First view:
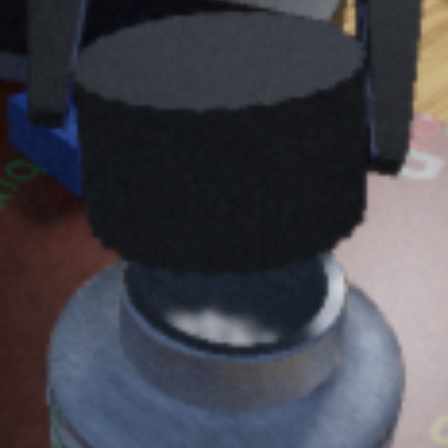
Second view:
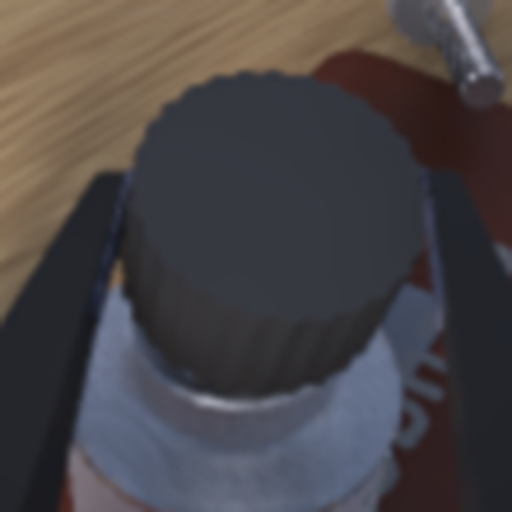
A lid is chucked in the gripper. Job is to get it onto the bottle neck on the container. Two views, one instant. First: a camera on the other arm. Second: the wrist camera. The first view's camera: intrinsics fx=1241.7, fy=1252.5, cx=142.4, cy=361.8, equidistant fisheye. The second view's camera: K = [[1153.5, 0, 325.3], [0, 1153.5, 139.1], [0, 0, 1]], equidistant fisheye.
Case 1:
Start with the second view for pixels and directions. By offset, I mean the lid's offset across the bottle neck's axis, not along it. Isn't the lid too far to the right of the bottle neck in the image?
Yes
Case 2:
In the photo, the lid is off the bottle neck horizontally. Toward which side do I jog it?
The left side
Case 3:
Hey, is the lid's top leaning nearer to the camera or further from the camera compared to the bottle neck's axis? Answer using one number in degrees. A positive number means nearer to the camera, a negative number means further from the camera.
12
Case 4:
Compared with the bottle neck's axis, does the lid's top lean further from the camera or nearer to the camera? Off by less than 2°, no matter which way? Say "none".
Nearer
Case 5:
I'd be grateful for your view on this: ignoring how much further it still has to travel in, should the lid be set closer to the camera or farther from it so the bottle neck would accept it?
farther
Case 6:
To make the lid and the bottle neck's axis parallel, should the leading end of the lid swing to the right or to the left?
Right
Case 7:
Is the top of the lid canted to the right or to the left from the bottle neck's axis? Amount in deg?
Right, 7°
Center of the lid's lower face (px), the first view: (227, 207)
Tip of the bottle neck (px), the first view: (234, 277)
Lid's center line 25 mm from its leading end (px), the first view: (218, 56)
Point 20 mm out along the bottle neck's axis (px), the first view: (243, 179)
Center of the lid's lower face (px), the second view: (254, 272)
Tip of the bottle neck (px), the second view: (237, 316)
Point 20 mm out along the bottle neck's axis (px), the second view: (244, 236)
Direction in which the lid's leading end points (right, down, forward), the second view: [-0.22, 0.59, 0.78]
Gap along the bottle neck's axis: 13 mm
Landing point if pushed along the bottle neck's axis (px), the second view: (249, 324)
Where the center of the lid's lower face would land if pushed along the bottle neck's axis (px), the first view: (222, 271)
